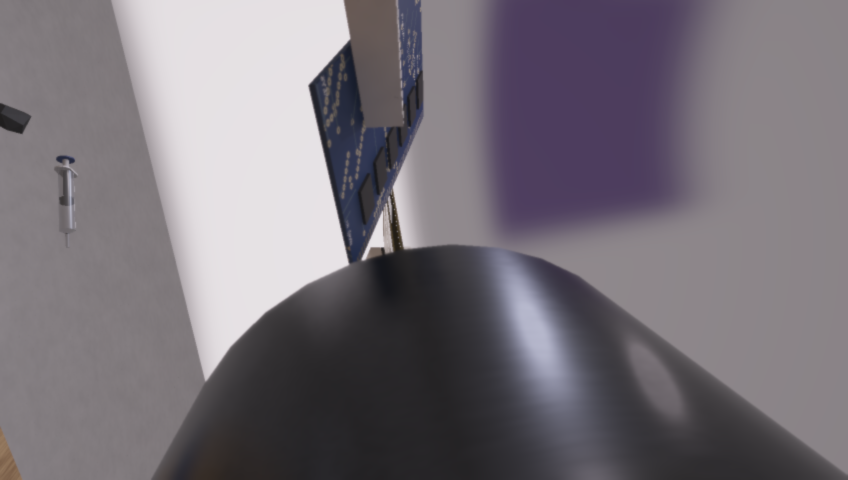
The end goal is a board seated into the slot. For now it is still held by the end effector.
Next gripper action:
Swing the board's rear end 5° to the right and 19° further from the camera, pivoting on its leading end. Turn it 19° anticlockwise, as seen from its rear end. Then guide it straight in.

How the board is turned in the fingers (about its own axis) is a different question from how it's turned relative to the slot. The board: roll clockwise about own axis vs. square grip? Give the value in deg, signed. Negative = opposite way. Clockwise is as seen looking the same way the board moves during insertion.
+14

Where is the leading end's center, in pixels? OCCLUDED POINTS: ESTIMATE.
(394,178)

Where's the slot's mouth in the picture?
(393,220)

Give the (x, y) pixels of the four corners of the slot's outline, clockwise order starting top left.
(385,183), (389,183), (405,281), (399,281)

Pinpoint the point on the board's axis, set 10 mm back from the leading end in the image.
(392,156)

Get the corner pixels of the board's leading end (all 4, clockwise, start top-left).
(419,118), (422,119), (358,268), (353,267)

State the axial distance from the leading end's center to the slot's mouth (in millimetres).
16.9

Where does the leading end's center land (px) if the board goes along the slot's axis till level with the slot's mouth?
(393,220)

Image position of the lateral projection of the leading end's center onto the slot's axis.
(394,178)

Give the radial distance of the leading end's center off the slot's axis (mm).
0.1
